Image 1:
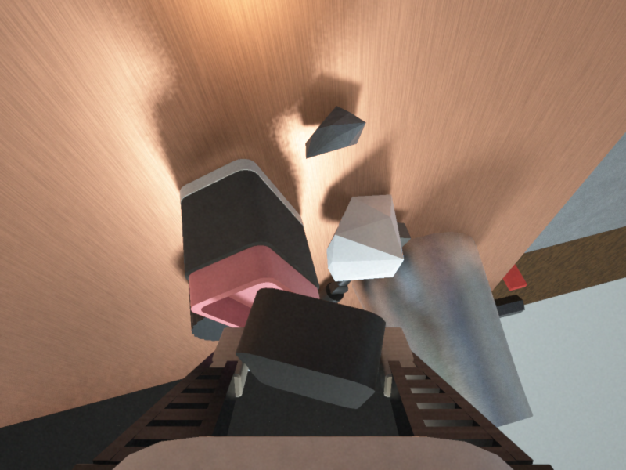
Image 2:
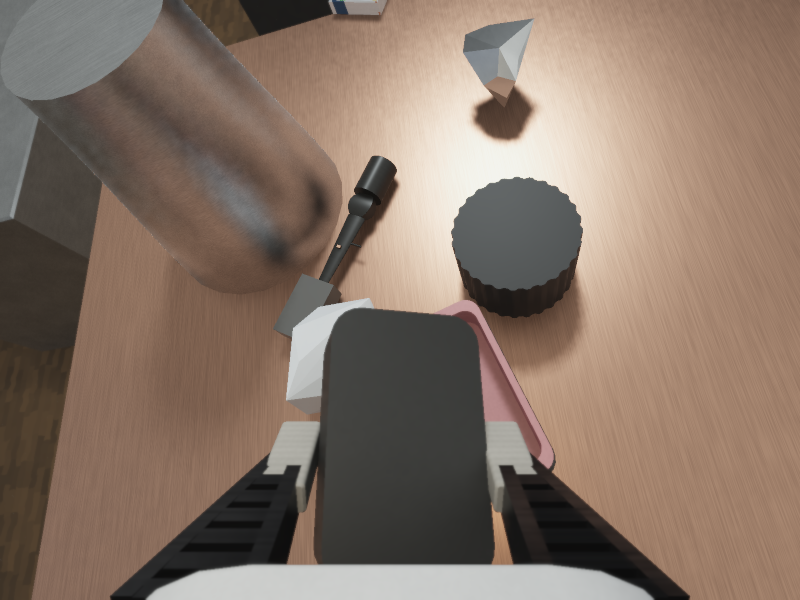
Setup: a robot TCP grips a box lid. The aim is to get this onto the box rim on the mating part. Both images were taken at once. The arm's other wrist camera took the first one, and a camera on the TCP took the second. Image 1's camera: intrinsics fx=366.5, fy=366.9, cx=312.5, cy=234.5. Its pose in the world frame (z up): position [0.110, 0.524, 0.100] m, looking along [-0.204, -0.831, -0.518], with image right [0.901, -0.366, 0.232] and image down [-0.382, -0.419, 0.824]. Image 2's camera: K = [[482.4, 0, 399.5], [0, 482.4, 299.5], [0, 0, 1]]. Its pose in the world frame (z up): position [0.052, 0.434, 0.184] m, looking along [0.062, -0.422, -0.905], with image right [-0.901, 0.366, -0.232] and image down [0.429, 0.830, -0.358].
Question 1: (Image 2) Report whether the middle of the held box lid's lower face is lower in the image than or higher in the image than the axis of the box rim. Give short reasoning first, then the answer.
Leading end at [391, 444], box rim at [462, 395]
Gap along the axis ≈ 15.1 mm
Pushed straight on, it lands at [404, 449]
Its miss has a component of 51.6 px down in the image
Scale that way ≈ 3.71 px/mm
Offset = 51.6 / 3.71 = 13.9 mm
=> lower
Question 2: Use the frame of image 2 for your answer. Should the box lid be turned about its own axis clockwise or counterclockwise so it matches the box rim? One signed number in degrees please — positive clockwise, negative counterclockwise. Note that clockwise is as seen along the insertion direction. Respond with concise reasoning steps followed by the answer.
Across its leading end, its midline runs from [390, 334] to [391, 577]
Matched to the box rim, that would run from [352, 339] to [435, 565]
So it's rolled about 21° clockwise
=> -21
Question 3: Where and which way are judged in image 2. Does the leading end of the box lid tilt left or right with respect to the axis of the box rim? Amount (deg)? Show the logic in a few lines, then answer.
Leading end at [391, 444]
10 mm back along its center line: [401, 438]
If it were straight, that would be at [380, 440]
The difference has a component of 19.9 px right
At about 4.26 px/mm, that's 19.9 / 4.26 = 4.7 mm
Its tail end leans asin(4.7 / 10) = 28° that way, so its leading end points left
=> left, 28°
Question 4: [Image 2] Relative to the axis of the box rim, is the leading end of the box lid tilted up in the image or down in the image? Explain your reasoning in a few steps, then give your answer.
Leading end at [391, 444]
10 mm back along its center line: [401, 438]
If it were straight, that would be at [380, 440]
The difference has a component of 1.8 px up in the image
At about 4.56 px/mm, that's 1.8 / 4.56 = 0.4 mm
Its tail end leans asin(0.4 / 10) = 2° that way, so its leading end points down in the image
=> down
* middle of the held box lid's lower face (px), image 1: [319, 329]
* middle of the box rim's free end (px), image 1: [265, 312]
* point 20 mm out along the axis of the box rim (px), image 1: [275, 367]
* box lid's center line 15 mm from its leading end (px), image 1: [307, 378]
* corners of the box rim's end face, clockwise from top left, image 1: [184, 308], [268, 274], [326, 315], [263, 339]
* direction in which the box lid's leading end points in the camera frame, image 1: [0.25, -0.84, 0.48]
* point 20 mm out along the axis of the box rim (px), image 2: [453, 380]
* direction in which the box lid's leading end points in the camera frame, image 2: [-0.25, 0.39, 0.89]
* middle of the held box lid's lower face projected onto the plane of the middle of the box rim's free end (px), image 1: [309, 287]
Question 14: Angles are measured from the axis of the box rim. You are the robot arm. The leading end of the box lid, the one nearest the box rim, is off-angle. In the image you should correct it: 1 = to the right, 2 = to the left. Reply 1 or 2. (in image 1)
2
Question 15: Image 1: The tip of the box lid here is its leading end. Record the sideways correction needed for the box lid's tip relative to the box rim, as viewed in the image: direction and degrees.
Left, 28°
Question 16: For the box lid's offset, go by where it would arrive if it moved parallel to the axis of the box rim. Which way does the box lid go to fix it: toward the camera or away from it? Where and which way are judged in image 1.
Away from the camera, 13.6 mm.
